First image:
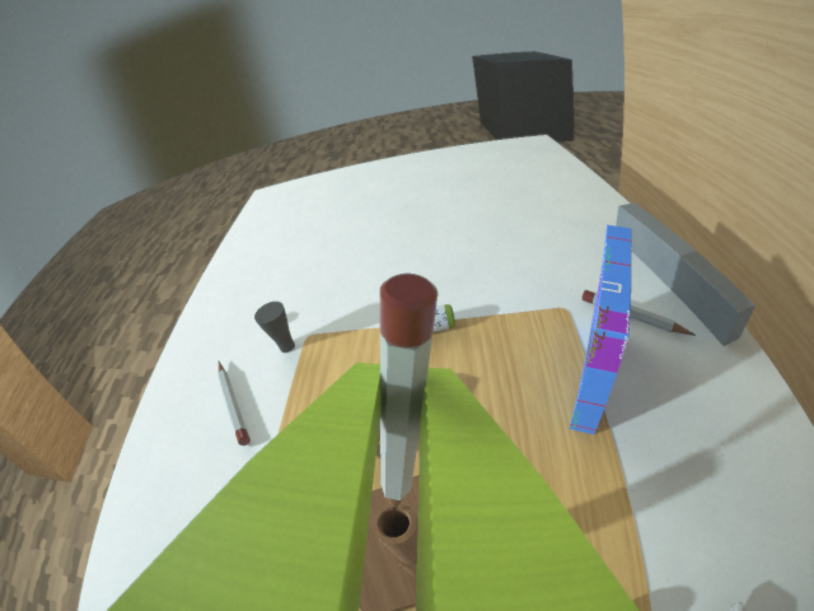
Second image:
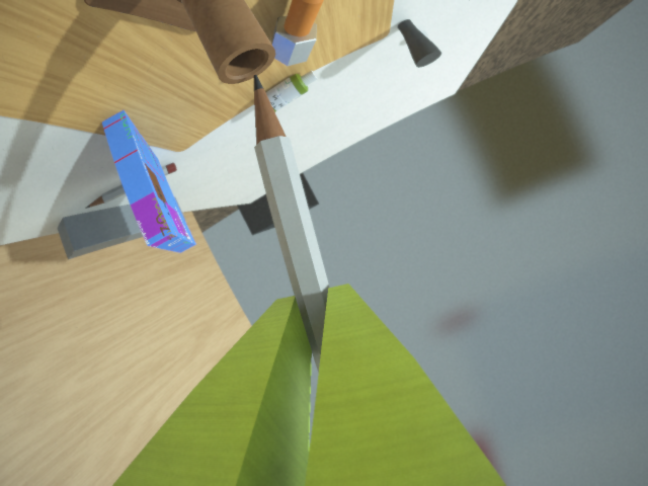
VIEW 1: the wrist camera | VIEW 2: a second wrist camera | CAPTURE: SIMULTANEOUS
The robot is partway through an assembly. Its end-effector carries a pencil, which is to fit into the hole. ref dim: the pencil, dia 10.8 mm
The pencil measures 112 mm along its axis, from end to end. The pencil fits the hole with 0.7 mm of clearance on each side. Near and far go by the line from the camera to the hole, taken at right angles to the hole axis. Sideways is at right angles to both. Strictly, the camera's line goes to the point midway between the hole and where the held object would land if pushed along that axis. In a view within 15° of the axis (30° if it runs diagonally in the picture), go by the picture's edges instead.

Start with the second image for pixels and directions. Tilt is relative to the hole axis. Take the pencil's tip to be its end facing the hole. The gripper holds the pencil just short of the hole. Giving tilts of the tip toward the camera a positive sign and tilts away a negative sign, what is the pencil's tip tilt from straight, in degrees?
+3°
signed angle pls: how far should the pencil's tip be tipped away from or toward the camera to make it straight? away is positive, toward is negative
+3°
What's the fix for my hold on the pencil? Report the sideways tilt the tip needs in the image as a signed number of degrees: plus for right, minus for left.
-13°
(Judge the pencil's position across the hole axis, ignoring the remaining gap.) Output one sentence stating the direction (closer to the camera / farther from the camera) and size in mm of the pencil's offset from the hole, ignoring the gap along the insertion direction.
The pencil is 5.8 mm farther from the camera.
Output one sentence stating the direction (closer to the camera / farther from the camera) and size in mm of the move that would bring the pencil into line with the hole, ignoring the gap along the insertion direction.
Move it 5.8 mm closer to the camera.
